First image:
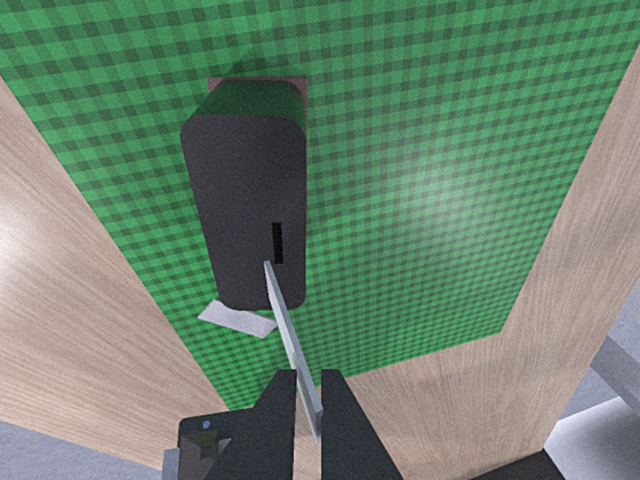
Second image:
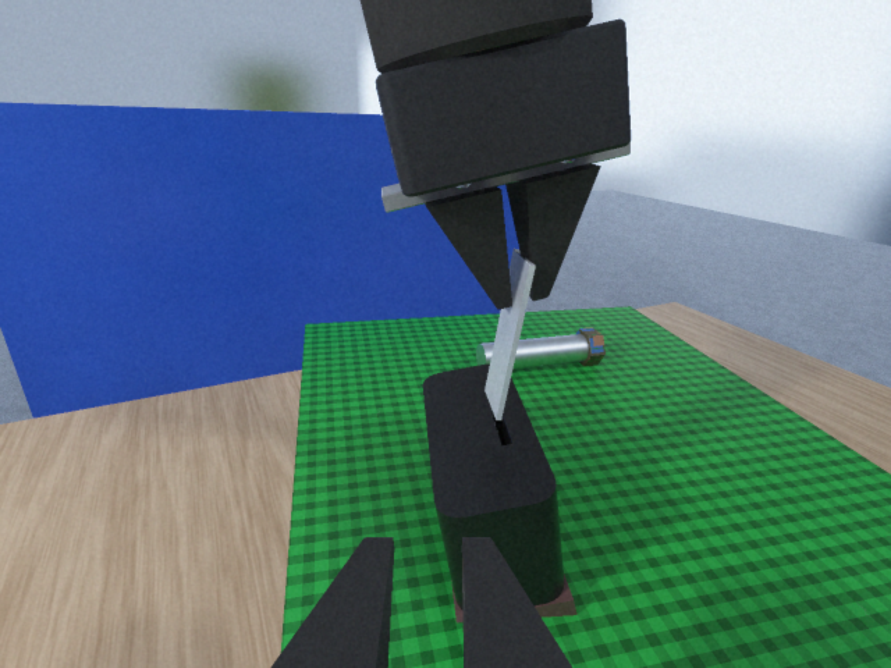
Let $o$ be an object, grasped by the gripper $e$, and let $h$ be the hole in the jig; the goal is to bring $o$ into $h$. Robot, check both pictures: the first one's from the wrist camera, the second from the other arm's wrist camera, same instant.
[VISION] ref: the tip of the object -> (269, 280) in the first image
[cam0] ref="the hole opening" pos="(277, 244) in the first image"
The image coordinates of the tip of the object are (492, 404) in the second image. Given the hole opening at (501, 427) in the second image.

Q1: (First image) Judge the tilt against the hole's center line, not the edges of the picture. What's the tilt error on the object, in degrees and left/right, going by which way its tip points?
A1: 17° left
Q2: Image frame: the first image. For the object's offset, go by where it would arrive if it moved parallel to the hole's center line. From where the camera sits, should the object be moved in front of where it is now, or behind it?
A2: in front
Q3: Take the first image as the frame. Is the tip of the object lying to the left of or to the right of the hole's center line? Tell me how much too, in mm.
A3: 2.5 mm left
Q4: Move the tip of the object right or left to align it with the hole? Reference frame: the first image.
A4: Right
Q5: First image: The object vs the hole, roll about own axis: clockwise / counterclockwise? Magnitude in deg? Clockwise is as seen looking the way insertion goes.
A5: 2 deg counterclockwise
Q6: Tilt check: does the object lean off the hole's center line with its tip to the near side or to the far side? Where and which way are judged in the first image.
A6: Far side
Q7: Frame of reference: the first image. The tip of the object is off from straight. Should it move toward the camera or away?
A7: toward
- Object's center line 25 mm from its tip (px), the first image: (283, 321)
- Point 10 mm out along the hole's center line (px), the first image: (276, 258)
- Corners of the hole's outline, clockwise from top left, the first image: (271, 222), (281, 222), (283, 264), (274, 264)
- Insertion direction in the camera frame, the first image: [-0.05, -0.62, 0.78]
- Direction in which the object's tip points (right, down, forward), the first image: [-0.35, -0.59, 0.73]
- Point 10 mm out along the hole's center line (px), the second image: (499, 409)
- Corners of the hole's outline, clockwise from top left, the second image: (491, 412), (500, 410), (512, 443), (502, 445)
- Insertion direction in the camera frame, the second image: [0.16, 0.89, 0.42]
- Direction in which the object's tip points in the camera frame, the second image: [-0.14, 0.91, 0.39]
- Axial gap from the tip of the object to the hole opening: 17.5 mm
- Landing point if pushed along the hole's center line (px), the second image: (497, 437)
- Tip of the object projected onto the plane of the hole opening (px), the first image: (271, 255)
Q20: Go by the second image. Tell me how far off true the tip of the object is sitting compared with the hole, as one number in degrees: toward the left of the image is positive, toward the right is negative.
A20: 17°
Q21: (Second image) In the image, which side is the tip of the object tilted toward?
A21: Left
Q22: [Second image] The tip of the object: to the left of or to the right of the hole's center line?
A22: Left
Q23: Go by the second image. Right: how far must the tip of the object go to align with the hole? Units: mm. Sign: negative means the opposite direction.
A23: 2.6
